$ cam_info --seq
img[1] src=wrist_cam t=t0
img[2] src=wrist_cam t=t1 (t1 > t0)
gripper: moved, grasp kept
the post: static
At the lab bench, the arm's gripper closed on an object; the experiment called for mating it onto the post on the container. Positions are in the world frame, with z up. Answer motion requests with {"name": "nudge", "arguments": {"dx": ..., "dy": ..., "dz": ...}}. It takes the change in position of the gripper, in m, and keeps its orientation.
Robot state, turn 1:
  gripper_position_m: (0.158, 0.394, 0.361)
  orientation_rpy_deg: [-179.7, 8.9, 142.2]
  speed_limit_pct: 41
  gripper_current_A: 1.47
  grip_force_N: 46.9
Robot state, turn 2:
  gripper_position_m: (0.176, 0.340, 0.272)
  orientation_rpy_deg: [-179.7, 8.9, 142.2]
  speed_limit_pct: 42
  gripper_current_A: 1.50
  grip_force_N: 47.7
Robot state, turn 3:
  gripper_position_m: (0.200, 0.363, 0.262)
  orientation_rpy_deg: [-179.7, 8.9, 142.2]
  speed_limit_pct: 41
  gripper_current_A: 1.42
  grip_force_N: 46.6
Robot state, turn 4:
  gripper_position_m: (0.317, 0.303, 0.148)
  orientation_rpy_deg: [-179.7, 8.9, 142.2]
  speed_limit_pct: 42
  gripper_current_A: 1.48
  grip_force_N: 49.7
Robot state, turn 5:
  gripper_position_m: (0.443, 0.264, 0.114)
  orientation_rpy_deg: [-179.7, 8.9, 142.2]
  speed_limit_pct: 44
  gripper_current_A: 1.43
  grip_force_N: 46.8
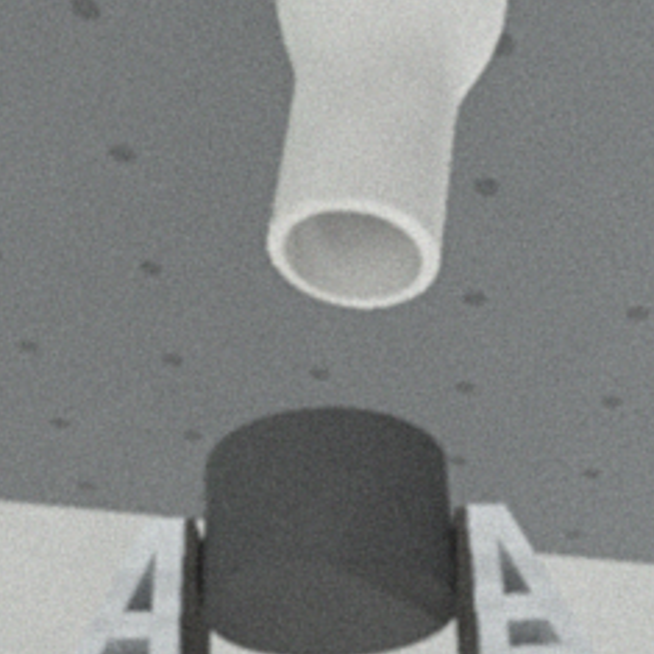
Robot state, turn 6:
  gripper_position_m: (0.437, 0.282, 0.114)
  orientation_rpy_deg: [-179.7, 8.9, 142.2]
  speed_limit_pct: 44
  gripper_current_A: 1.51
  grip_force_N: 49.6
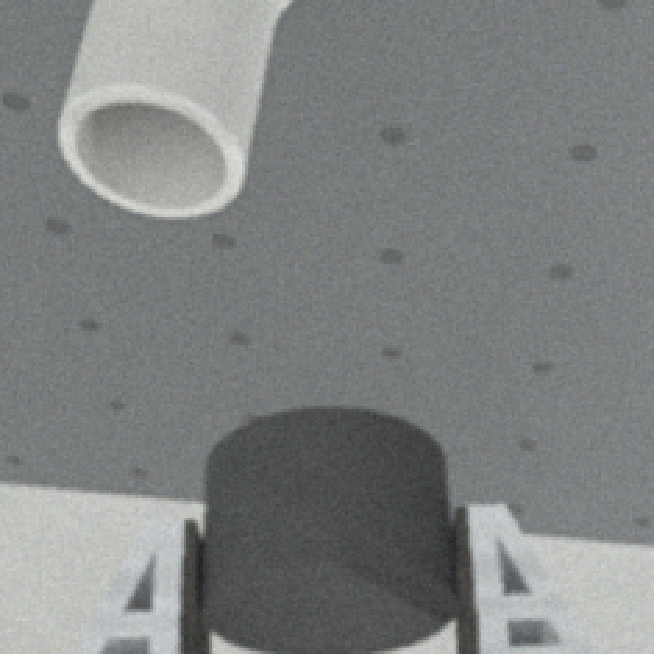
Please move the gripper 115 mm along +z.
{"name": "nudge", "arguments": {"dx": 0.000, "dy": 0.000, "dz": 0.115}}

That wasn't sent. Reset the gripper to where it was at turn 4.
{"name": "nudge", "arguments": {"dx": -0.120, "dy": 0.021, "dz": 0.034}}
